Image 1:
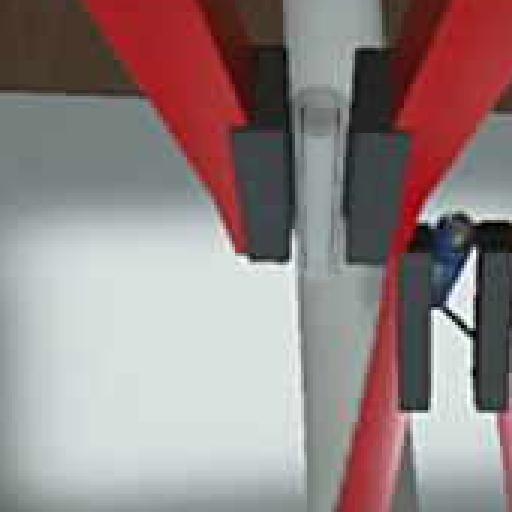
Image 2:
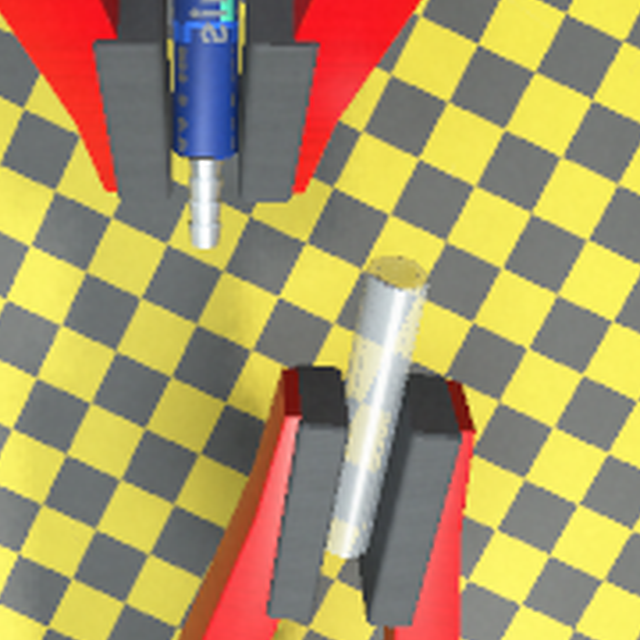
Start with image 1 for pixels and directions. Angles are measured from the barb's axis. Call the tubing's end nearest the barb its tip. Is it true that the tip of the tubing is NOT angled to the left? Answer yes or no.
no

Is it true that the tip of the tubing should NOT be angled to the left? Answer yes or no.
yes

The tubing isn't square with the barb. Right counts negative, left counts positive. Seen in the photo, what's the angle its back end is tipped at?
-5°

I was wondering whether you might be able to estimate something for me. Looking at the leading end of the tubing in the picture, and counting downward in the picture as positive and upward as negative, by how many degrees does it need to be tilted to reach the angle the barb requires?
-16°

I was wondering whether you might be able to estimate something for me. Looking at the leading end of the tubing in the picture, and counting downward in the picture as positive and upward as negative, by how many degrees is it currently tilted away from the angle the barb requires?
+16°

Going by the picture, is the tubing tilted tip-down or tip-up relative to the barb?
tip-down

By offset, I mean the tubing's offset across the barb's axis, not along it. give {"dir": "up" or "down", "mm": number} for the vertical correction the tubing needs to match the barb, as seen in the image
{"dir": "up", "mm": 7.6}

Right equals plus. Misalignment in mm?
-25.9 mm

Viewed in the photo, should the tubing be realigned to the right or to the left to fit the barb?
Right
